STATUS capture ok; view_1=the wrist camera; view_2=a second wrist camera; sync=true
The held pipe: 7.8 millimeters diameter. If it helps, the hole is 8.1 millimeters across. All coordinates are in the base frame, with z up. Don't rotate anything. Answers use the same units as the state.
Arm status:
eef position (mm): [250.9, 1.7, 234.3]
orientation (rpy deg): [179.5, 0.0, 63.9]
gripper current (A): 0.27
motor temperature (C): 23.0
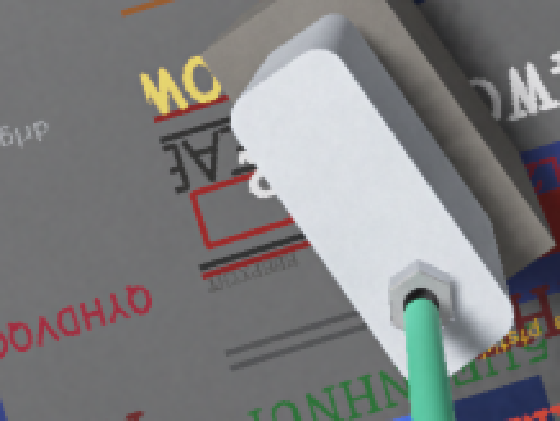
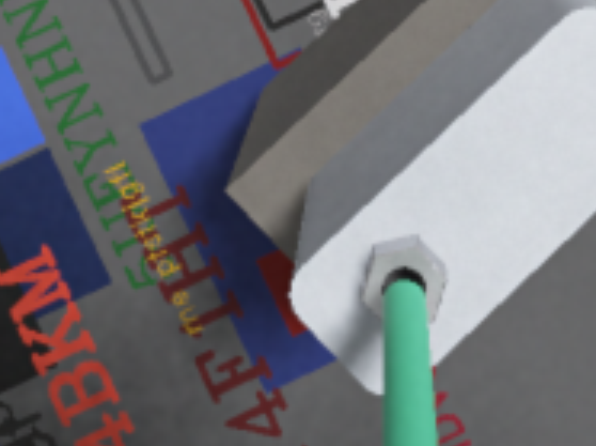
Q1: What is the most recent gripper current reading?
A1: 0.27 A

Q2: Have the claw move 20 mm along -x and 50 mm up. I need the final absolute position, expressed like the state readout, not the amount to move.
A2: [230.9, 1.7, 284.3]
